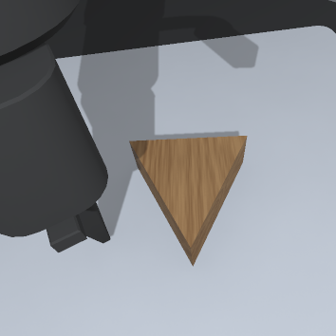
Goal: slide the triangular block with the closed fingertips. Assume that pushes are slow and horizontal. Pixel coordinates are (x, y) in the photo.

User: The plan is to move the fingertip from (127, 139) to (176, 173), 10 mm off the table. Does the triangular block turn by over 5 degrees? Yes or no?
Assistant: Yes
